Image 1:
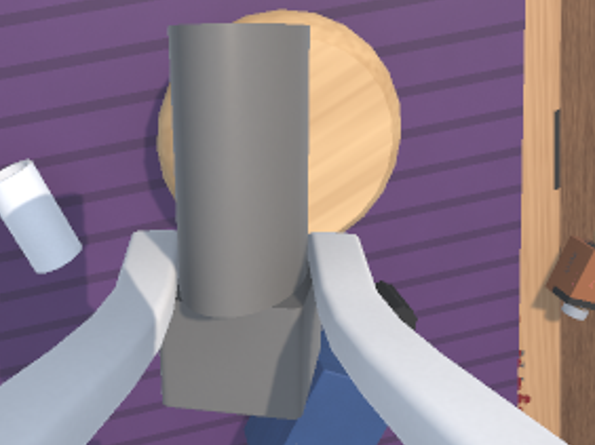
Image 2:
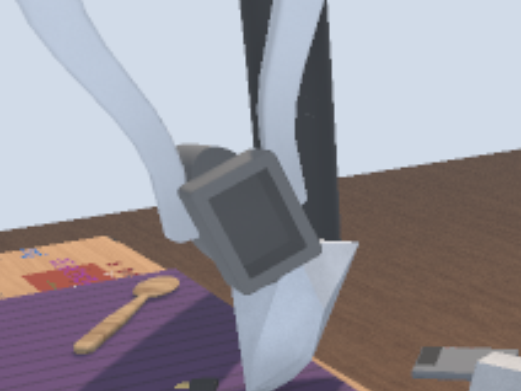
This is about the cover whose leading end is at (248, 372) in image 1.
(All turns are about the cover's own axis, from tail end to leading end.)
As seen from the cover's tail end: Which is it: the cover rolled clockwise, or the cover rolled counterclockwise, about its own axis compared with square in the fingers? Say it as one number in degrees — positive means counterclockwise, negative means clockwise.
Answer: -13
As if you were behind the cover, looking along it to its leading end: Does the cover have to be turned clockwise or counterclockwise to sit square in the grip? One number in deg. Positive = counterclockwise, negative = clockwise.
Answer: 13
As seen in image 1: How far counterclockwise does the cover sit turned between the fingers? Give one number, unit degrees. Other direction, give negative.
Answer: -13
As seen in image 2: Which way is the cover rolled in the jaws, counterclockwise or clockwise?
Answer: Counterclockwise
